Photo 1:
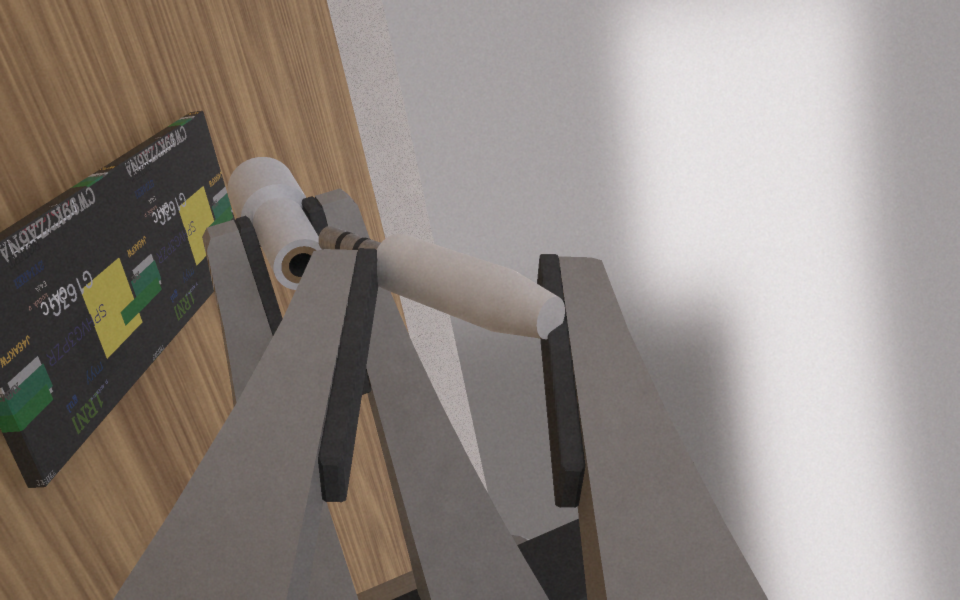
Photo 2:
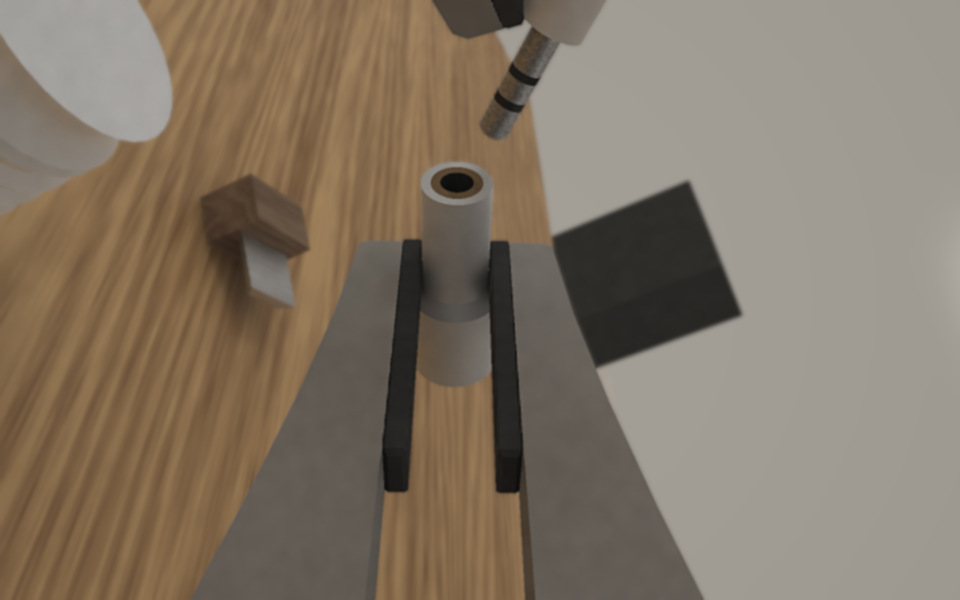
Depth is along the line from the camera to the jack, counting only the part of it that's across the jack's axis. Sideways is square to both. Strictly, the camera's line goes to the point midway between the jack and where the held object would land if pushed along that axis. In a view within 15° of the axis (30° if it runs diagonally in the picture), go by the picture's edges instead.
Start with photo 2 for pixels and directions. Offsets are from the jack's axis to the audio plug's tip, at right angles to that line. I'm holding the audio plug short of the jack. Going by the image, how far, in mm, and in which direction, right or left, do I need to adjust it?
3.6 mm, left

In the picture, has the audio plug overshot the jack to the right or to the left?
It has overshot to the right.

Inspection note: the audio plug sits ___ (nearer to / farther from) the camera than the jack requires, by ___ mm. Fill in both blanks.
Farther from, 4.9 mm

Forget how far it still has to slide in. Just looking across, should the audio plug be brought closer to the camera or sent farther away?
closer

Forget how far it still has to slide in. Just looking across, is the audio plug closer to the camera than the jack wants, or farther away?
farther away

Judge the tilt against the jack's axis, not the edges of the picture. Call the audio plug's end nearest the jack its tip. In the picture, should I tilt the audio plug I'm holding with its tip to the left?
No

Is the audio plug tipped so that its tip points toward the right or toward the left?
Its tip points toward the left.

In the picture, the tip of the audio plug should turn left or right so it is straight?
right

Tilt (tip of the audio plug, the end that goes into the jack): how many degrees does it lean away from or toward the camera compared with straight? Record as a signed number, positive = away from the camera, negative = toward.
-4.0°
